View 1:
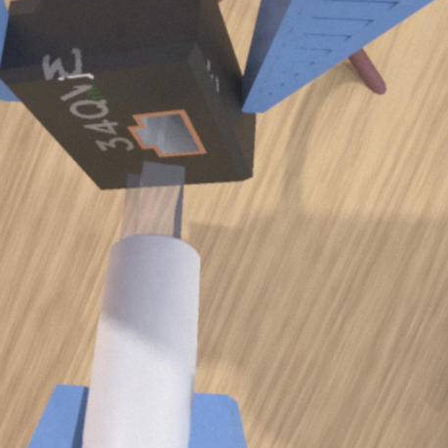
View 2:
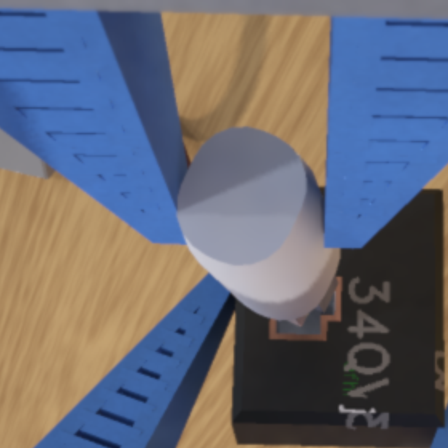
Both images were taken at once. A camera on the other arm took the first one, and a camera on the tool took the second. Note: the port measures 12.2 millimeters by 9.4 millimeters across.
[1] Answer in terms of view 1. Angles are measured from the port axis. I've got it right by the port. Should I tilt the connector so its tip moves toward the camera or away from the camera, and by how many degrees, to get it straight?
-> Tip toward the camera, 14°

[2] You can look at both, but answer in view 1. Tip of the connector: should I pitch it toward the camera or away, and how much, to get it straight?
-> Toward, 14°

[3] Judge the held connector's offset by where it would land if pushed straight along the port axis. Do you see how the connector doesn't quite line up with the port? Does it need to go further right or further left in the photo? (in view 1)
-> It needs to go further right.

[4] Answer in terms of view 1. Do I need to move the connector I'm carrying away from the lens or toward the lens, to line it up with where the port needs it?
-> I need to move it away from the lens.

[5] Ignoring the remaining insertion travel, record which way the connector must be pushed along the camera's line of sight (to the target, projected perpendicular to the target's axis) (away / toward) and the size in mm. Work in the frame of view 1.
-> Away, 1.9 mm

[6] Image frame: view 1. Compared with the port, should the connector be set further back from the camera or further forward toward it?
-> Further back

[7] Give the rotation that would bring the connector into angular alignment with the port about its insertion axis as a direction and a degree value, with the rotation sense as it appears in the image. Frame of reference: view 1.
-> anticlockwise 25 deg

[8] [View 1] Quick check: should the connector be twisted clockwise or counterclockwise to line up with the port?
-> counterclockwise

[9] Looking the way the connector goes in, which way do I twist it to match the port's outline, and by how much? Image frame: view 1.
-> Counterclockwise, 25°
